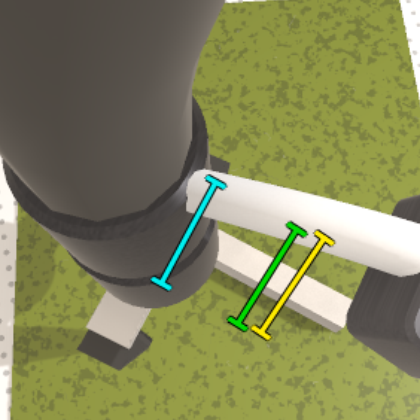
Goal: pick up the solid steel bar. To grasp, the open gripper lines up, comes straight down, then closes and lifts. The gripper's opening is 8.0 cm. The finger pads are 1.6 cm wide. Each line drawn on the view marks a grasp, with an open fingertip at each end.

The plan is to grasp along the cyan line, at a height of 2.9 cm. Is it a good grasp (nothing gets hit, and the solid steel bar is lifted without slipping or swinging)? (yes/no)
no
